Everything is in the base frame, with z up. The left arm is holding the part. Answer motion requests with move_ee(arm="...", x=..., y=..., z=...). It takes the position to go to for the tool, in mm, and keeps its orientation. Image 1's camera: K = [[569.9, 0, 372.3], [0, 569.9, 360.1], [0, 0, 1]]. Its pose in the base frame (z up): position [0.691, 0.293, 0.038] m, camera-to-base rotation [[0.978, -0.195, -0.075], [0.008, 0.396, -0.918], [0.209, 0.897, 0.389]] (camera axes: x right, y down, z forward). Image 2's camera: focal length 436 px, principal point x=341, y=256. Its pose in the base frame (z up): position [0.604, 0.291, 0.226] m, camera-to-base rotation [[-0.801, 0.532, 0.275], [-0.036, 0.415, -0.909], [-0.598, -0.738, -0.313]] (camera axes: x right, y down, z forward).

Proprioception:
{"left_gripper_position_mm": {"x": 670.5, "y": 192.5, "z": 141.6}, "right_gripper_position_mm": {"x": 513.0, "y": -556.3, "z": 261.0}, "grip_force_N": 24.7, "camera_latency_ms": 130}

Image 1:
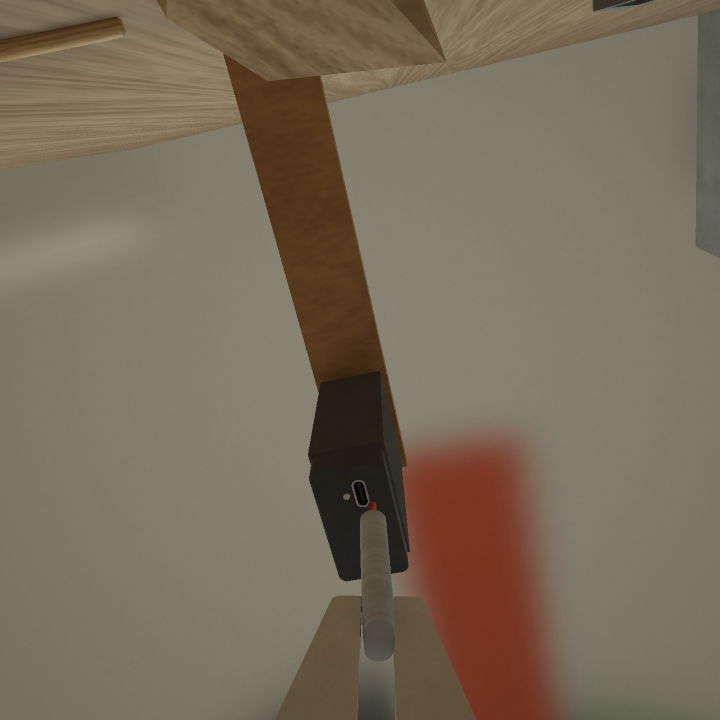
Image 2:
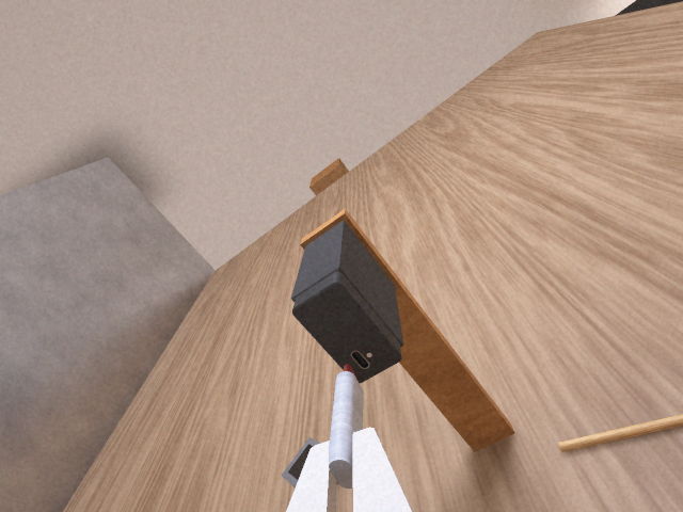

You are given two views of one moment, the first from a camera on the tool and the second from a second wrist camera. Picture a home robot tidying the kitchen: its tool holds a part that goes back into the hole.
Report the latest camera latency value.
130 ms

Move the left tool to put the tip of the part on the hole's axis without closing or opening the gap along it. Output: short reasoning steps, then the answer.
Now at {"x": 670.5, "y": 192.5, "z": 141.6}
Move by {"x": -2.9, "y": 0.0, "z": -2.1}
x: 670.5 - 2.9 = 667.6
y: 192.5 + 0.0 = 192.5
z: 141.6 - 2.1 = 139.5
=> move_ee(arm="left", x=667.6, y=192.5, z=139.5)
